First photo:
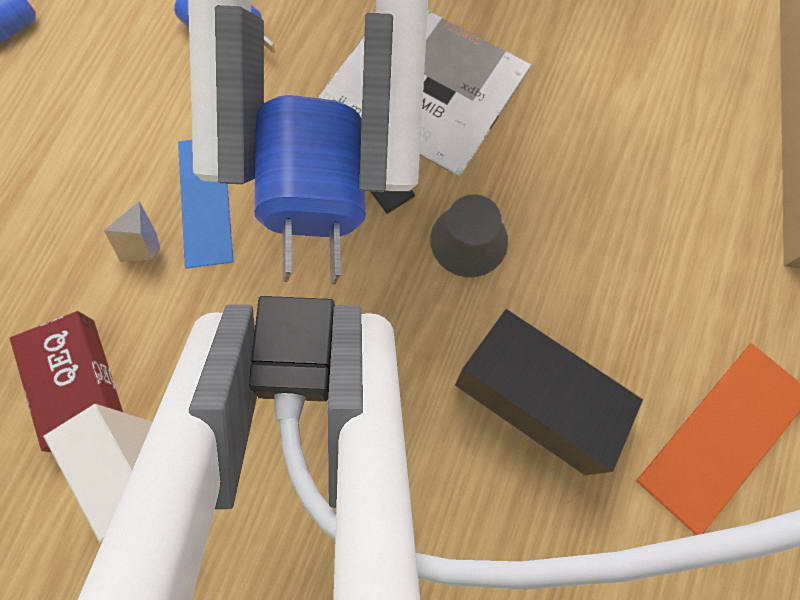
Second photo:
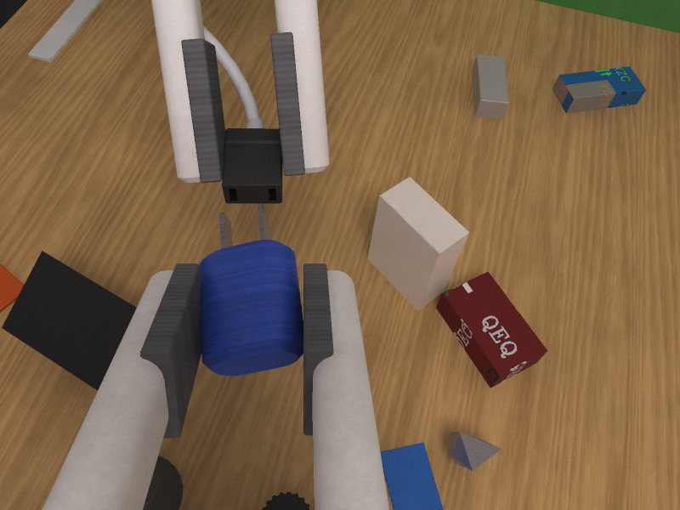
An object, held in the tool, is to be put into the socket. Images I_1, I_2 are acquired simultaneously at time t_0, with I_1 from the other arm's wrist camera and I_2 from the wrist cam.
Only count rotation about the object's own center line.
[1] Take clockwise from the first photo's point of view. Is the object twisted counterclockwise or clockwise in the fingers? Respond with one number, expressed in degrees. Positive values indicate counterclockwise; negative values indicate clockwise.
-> -16
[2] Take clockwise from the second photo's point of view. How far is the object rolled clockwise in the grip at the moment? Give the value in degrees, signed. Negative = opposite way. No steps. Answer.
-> -16
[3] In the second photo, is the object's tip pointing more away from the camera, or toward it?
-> Away
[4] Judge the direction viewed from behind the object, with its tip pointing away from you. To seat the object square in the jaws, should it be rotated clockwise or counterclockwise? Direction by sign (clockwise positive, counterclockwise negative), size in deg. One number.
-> 16
